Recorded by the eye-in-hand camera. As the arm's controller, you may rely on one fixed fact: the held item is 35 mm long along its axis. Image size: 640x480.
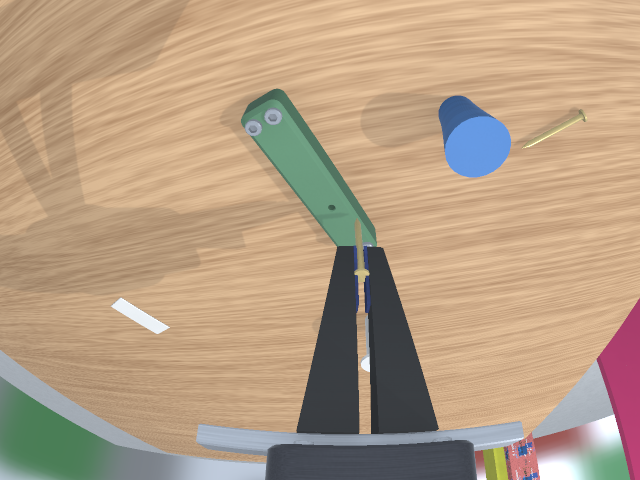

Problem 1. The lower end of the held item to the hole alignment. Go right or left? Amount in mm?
left, 10.8 mm

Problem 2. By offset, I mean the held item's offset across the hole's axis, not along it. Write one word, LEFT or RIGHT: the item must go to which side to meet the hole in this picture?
LEFT

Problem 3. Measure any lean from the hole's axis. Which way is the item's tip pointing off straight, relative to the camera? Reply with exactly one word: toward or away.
away

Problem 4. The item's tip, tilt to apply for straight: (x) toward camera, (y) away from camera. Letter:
x

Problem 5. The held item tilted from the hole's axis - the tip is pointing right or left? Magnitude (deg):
left, 1 deg

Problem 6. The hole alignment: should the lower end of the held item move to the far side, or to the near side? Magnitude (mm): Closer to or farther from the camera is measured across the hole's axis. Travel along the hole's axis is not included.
near side, 3.1 mm

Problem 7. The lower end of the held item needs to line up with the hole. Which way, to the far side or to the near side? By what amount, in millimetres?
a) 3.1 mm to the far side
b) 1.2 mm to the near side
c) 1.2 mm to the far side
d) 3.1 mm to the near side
d

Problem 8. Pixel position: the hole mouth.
[331, 208]

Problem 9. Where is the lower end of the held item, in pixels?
[356, 218]

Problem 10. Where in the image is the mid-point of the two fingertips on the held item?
[359, 250]

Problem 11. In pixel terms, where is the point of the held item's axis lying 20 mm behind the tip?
[359, 249]

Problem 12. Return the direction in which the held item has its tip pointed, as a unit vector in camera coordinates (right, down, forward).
[0.03, -0.64, 0.76]

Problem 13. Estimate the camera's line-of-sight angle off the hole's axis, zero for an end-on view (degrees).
40 deg

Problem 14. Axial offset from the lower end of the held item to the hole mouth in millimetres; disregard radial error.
3.5 mm

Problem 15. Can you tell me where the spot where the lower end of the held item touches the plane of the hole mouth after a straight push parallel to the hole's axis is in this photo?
[356, 212]

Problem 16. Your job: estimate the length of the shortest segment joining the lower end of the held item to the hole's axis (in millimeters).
11.2 mm
